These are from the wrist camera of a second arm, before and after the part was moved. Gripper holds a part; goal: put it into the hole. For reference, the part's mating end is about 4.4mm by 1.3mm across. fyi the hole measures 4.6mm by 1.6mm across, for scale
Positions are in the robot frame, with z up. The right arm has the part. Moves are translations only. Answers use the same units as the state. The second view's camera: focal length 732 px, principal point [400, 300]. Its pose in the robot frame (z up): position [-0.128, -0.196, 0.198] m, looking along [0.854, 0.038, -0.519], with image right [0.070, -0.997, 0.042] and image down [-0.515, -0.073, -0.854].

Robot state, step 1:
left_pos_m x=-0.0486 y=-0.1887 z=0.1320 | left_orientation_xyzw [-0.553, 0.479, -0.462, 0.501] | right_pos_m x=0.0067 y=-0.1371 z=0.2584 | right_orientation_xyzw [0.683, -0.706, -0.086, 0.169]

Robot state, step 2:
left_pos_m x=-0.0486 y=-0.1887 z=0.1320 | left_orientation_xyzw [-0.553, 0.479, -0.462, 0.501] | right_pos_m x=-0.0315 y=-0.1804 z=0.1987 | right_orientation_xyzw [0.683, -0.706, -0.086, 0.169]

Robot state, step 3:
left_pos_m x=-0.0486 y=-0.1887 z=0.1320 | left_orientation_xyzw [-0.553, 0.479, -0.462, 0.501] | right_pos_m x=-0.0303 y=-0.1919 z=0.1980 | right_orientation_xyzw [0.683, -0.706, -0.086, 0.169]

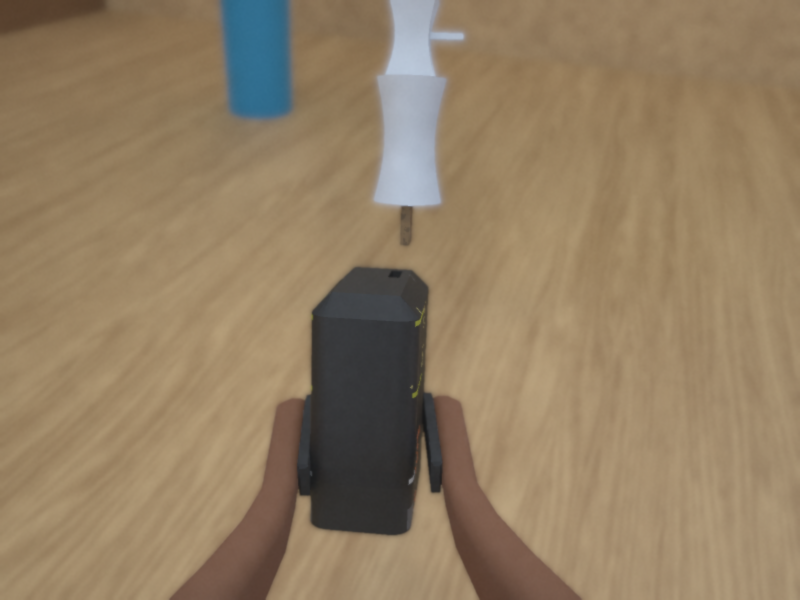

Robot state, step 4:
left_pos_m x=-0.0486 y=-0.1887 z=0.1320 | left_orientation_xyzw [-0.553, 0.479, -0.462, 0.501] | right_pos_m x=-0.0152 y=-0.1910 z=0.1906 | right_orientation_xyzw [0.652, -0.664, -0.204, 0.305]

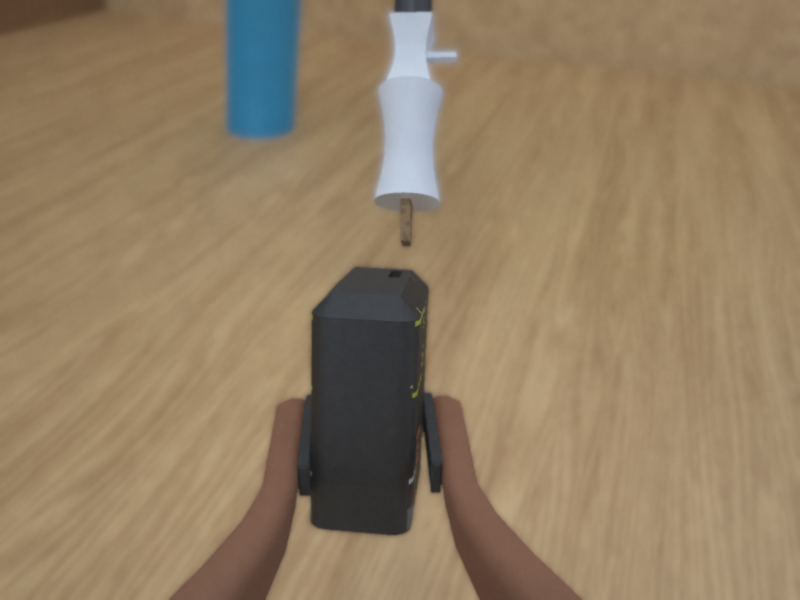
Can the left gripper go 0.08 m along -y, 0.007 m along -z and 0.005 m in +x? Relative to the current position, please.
x=0.0050 y=-0.0800 z=-0.0070
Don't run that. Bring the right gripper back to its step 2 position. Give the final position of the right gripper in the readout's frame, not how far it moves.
x=-0.0315 y=-0.1804 z=0.1987
